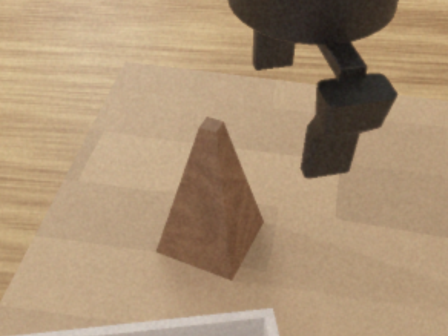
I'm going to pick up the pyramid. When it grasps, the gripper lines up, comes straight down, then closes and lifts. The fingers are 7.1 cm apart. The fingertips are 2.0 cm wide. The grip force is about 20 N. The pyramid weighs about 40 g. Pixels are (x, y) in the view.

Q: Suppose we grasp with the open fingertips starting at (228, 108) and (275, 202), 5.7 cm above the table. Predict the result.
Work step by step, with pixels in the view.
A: Way in: clear.
The fingers overlap it by 1.0 cm from their tips.
They only catch its edge, so the first finger pushes it aside.
Answer: A finger catches its edge, and pushes it aside.
